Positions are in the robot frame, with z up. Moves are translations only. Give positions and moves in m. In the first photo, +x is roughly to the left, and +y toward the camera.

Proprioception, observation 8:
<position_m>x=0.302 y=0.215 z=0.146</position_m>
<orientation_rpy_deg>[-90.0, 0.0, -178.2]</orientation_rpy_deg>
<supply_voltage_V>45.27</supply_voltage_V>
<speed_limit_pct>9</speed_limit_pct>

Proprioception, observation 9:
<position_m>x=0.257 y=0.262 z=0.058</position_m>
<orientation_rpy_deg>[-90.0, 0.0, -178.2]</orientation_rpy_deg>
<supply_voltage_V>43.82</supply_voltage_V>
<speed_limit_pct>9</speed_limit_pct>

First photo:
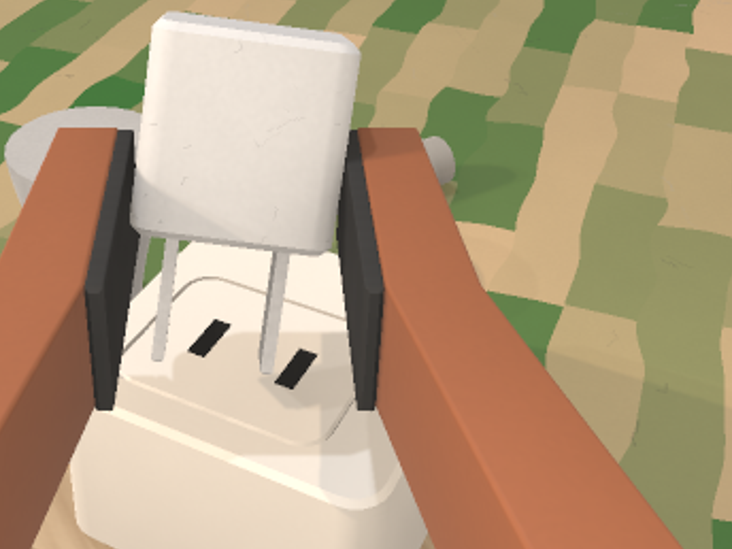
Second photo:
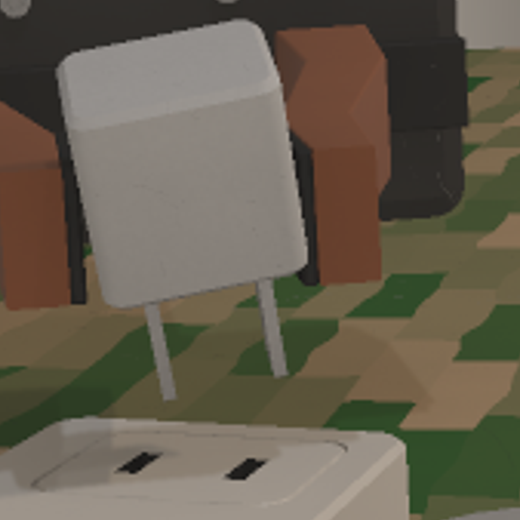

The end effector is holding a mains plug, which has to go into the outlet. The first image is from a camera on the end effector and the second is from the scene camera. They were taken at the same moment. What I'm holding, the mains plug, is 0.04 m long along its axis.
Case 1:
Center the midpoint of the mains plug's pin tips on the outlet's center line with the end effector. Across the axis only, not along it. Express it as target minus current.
x=-0.004 y=-0.010 z=0.000

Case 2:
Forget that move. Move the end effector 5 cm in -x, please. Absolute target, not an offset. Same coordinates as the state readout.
x=0.207 y=0.262 z=0.058

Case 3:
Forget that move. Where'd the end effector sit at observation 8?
x=0.302 y=0.215 z=0.146
